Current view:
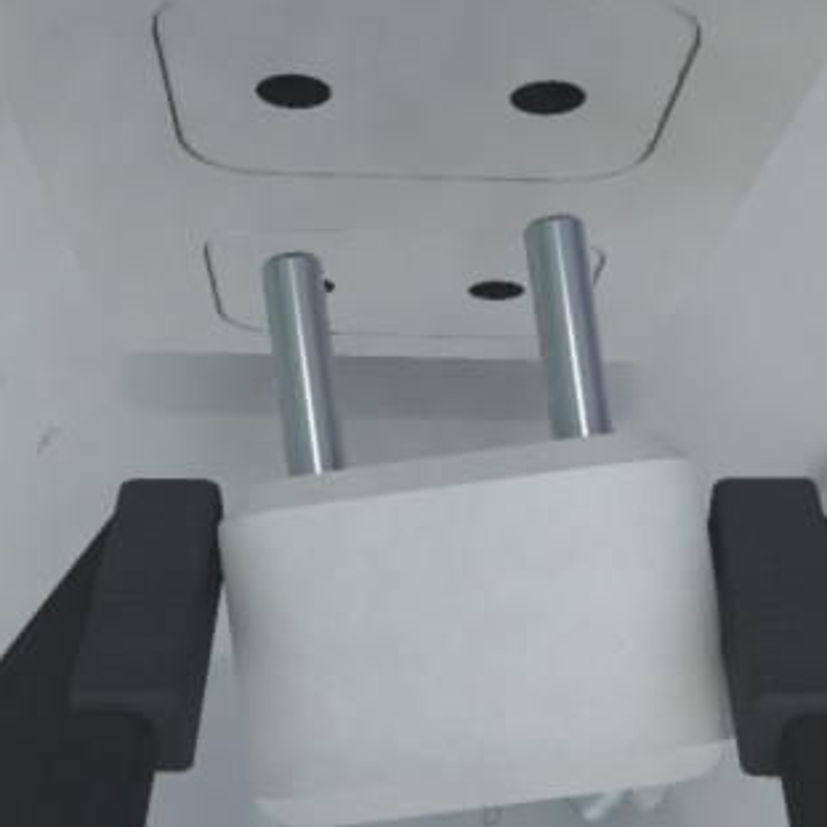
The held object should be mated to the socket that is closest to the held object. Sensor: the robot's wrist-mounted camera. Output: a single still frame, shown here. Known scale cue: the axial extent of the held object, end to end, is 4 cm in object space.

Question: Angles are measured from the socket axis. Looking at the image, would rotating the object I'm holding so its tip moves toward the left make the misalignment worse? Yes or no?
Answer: Yes
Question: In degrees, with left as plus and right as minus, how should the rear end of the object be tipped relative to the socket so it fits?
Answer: +8°
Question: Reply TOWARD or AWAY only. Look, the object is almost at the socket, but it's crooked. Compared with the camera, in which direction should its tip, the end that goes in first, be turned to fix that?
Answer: AWAY
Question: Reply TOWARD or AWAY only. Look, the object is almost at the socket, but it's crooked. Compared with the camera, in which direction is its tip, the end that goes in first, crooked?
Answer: TOWARD
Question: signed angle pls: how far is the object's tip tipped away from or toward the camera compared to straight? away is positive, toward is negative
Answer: -7°
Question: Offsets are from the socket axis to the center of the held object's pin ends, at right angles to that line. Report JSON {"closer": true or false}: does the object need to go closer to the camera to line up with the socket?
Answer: {"closer": false}
